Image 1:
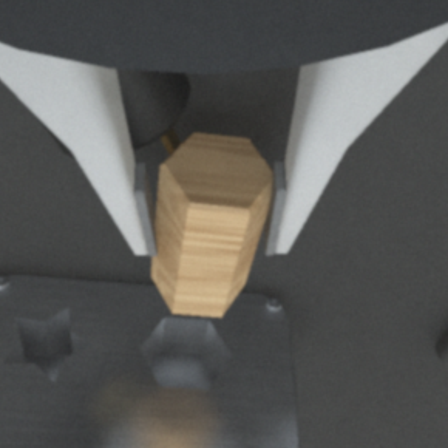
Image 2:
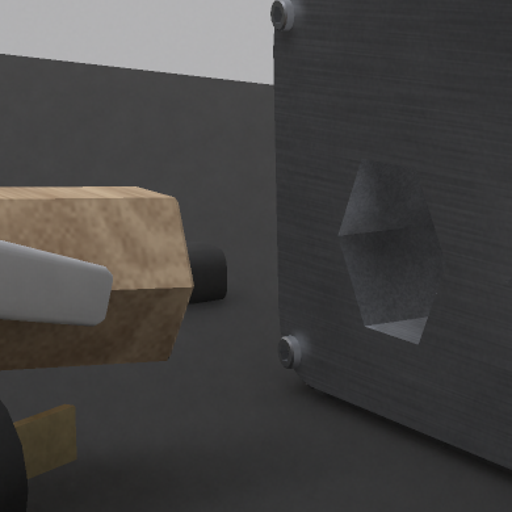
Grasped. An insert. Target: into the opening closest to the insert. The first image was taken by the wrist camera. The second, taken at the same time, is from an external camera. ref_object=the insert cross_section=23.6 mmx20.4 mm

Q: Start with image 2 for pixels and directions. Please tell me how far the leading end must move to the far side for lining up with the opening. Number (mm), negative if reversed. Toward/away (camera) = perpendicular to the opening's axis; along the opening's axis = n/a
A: 0.2
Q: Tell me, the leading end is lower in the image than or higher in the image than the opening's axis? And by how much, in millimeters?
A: higher, 0.9 mm
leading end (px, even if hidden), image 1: [198, 281]
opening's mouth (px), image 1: [185, 351]
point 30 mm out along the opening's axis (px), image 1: [196, 290]
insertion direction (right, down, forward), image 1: [-0.13, 0.63, 0.77]
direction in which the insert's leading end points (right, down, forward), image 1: [-0.14, 0.56, 0.81]
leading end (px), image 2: [156, 271]
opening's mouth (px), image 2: [389, 249]
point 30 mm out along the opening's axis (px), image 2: [191, 274]
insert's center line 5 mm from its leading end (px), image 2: [119, 273]
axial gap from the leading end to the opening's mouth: 35.0 mm
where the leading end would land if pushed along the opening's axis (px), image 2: [389, 243]
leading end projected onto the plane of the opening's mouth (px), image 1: [185, 354]
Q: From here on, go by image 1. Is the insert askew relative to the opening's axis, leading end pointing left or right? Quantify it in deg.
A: left, 1°
